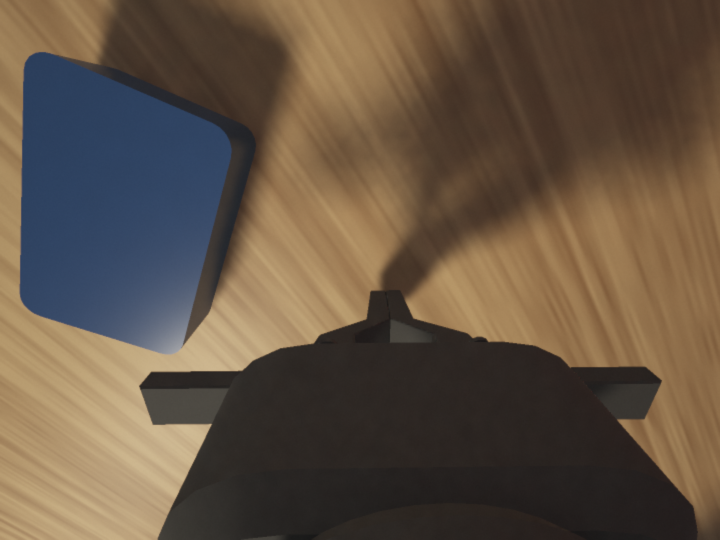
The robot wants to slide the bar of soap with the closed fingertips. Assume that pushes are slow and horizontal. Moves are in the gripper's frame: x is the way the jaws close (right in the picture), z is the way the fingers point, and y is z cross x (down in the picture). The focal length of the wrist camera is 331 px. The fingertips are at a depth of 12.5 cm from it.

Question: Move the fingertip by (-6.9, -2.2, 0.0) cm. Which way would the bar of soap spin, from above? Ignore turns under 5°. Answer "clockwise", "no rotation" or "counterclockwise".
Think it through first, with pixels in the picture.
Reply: The push goes from (385, 304) to (188, 251).
In the picture, it goes mostly left.
The center of mass is at (140, 220). Projected to the push's height, it's at (152, 215).
The push's line passes below the center of mass.
Pushing left, below the center of mass, turns it clockwise.
Answer: clockwise
